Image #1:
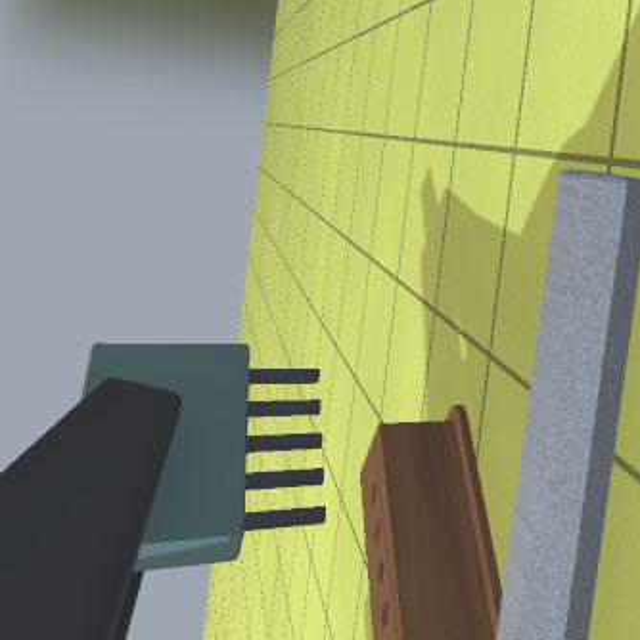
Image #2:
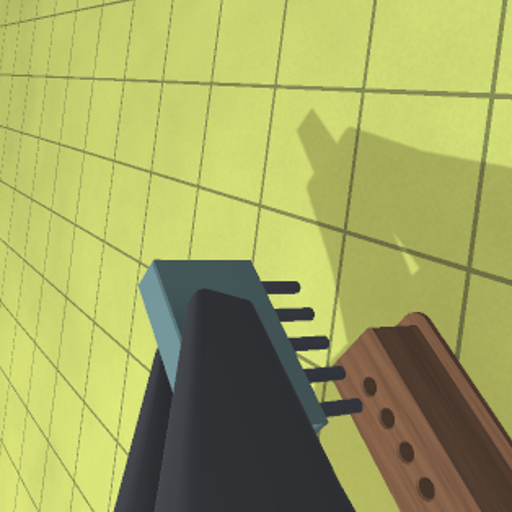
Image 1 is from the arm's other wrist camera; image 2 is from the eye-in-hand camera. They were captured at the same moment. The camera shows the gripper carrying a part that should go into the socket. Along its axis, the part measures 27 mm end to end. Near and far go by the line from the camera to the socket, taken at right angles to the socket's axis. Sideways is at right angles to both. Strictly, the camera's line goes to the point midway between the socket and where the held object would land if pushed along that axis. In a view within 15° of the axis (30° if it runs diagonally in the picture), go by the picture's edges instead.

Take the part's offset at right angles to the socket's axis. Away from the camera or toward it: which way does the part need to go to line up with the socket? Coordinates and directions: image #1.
toward

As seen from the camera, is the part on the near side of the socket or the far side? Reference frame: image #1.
far

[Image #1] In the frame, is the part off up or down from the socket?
up
